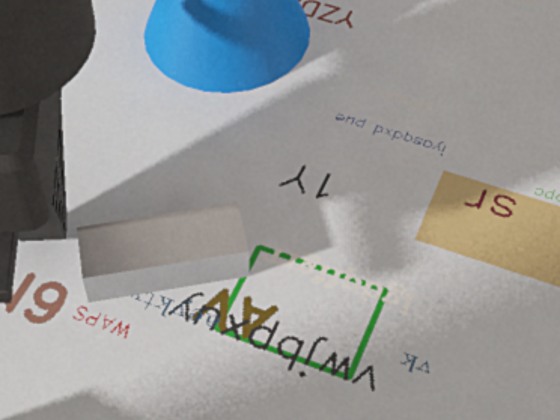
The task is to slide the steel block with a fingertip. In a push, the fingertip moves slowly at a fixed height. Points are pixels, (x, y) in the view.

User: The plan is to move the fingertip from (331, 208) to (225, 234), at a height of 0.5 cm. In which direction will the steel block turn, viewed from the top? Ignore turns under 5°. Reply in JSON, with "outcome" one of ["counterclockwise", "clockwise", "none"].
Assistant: {"outcome": "none"}
